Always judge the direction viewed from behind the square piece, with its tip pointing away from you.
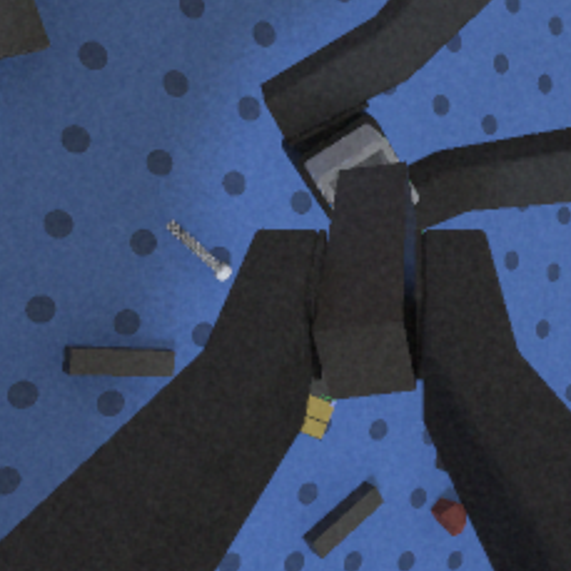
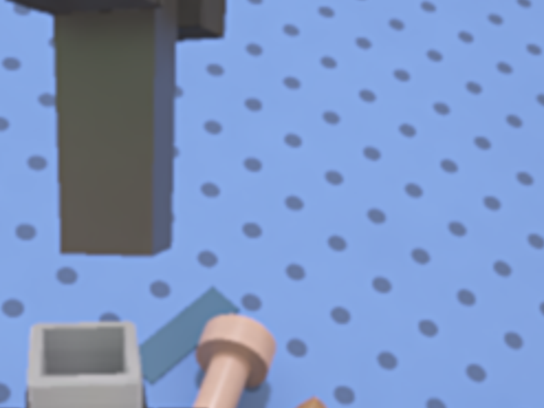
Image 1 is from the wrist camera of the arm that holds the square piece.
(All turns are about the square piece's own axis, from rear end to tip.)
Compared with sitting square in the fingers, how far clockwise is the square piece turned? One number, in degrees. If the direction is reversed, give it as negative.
-9
